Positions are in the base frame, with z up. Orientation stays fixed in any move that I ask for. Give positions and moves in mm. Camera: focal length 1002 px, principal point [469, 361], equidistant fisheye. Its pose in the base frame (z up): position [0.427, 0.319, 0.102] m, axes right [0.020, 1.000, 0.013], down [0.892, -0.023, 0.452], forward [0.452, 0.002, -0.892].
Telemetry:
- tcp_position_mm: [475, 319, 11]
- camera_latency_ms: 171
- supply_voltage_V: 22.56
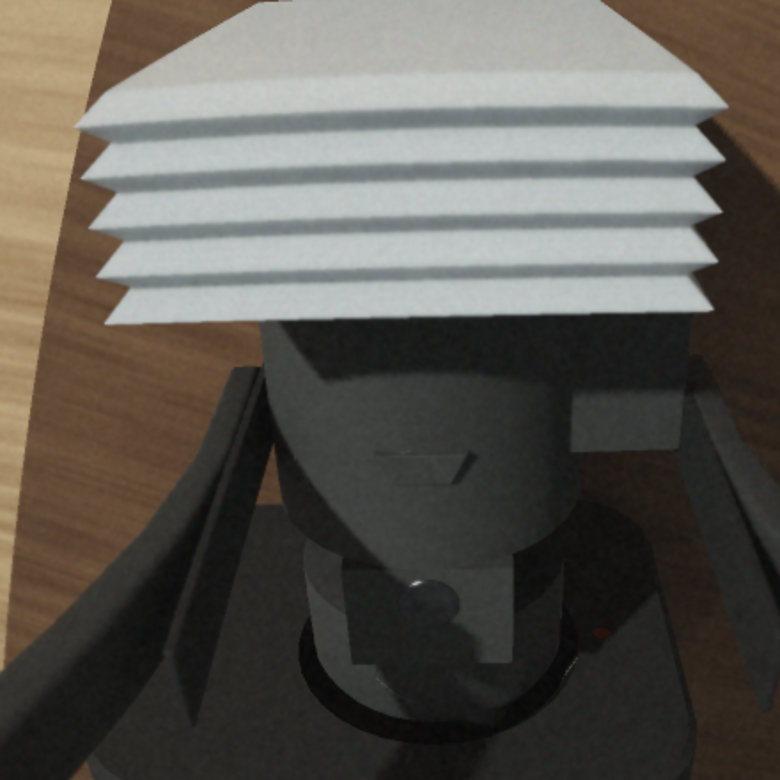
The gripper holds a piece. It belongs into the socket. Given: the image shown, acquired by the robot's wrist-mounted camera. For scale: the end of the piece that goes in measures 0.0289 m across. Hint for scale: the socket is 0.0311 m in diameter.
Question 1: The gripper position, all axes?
[475, 319, 11]
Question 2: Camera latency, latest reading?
171 ms
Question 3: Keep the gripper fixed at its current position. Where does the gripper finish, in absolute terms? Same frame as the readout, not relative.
[475, 319, 11]
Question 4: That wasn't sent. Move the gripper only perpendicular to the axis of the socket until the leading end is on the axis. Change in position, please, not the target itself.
[0, 0, 0]
